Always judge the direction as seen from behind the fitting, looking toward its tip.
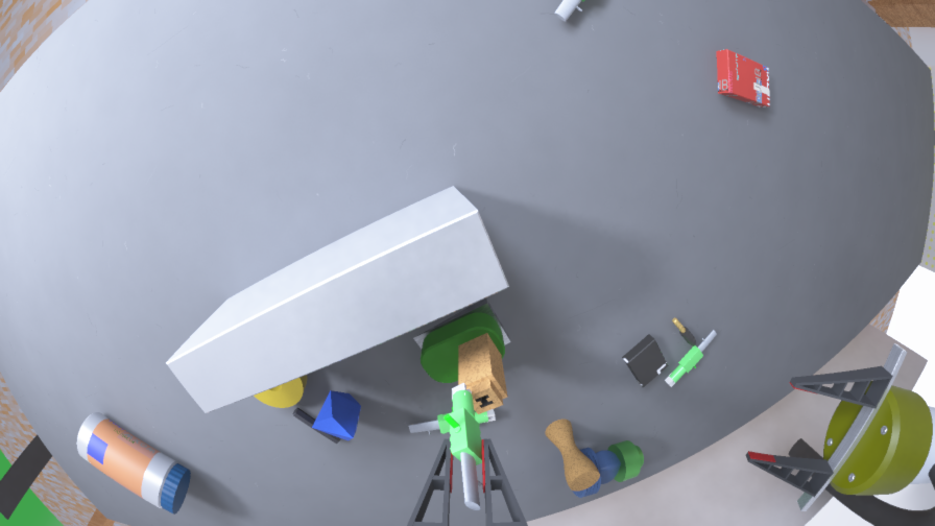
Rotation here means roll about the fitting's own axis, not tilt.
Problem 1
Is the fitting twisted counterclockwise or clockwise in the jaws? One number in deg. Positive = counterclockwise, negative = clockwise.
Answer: 31
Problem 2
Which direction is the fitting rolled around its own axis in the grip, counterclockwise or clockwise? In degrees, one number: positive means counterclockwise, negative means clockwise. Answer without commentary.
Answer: 31
